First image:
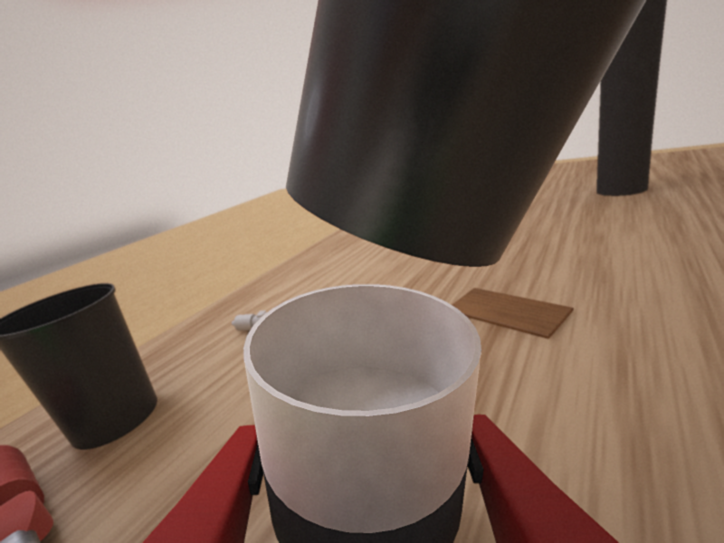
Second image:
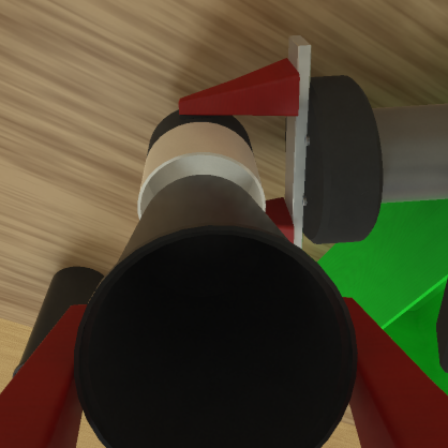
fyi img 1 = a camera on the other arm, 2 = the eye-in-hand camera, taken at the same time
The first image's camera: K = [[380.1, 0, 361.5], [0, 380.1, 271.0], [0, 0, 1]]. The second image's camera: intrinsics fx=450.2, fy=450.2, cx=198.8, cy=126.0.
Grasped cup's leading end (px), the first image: (394, 214)
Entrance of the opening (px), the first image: (362, 332)
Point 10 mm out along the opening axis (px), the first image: (361, 295)
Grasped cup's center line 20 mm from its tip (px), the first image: (428, 118)
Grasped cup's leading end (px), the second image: (202, 237)
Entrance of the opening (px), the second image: (201, 209)
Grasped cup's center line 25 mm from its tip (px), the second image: (205, 263)
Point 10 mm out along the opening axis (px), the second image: (202, 222)
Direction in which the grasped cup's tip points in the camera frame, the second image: [-0.03, -0.09, 1.00]
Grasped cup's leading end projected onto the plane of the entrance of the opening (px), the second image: (201, 194)
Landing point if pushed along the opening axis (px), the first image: (393, 331)

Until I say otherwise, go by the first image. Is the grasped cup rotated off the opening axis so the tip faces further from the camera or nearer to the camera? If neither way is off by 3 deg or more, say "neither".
neither

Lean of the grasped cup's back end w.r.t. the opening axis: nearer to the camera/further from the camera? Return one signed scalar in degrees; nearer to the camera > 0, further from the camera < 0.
+1

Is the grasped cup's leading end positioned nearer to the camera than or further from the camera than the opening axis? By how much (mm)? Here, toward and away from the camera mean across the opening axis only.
Further, 0.4 mm

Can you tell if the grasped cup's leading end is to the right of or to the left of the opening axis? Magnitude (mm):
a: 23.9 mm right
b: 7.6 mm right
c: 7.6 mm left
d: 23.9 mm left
b

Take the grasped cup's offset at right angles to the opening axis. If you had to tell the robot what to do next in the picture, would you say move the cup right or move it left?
I'd say move it left.

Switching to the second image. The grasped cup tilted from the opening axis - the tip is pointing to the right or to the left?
Left

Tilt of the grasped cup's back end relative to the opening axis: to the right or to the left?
Right

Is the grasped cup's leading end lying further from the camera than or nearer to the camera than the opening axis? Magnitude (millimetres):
Nearer, 7.6 mm

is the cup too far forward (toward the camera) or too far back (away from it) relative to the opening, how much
too far forward, 7.6 mm
